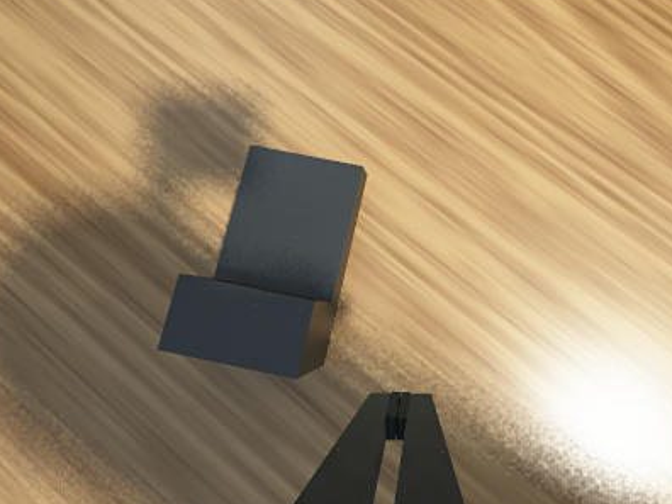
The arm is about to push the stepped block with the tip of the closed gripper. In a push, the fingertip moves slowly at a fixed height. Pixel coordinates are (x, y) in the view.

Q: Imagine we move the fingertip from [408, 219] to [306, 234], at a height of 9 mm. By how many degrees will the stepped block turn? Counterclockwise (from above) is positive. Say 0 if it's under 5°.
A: 24

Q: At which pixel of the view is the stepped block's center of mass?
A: [274, 279]

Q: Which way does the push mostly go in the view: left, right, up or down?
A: left
